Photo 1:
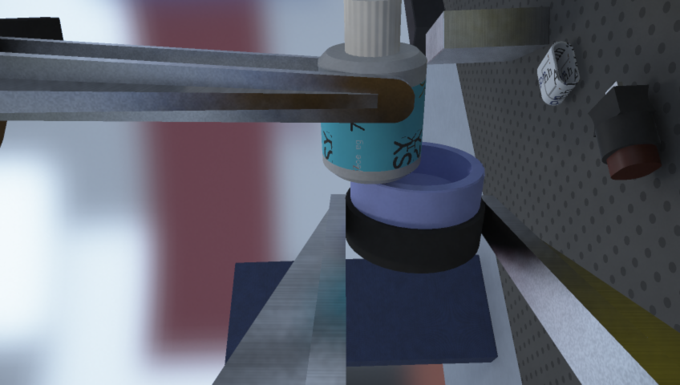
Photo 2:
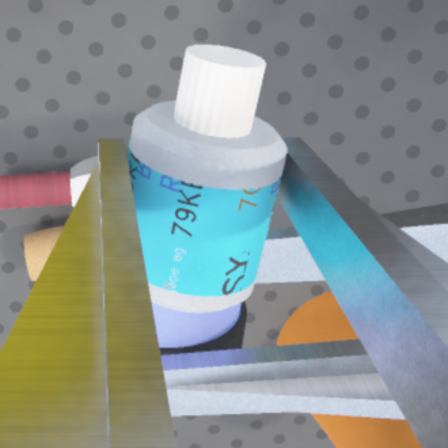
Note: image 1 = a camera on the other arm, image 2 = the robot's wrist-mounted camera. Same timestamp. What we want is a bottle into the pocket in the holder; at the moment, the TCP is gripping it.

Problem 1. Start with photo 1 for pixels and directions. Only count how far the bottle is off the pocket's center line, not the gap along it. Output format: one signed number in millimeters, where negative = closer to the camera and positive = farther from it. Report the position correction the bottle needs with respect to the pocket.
5.2
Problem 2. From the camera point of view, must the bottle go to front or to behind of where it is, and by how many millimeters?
To behind, 5.2 mm
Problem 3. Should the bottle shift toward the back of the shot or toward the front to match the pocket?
Toward the back
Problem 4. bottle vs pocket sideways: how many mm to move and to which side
12.6 mm, right
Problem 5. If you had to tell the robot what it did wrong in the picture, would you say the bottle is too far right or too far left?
I'd say it's too far left.
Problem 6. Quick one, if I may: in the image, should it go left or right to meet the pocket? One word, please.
right
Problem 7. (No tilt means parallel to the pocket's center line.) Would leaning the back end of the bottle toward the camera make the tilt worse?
Yes
